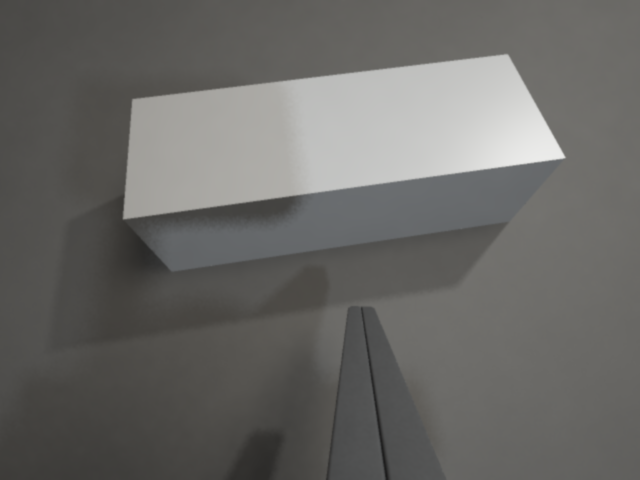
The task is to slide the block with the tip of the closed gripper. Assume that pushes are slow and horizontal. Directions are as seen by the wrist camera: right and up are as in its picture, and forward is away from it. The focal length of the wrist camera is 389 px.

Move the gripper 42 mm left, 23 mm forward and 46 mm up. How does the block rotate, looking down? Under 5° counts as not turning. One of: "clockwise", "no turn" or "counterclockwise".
clockwise

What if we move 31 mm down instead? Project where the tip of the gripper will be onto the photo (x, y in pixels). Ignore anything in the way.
(360, 425)

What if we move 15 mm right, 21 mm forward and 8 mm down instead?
(400, 325)

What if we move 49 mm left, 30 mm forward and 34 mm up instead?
(214, 203)

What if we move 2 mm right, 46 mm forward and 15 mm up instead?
(353, 255)
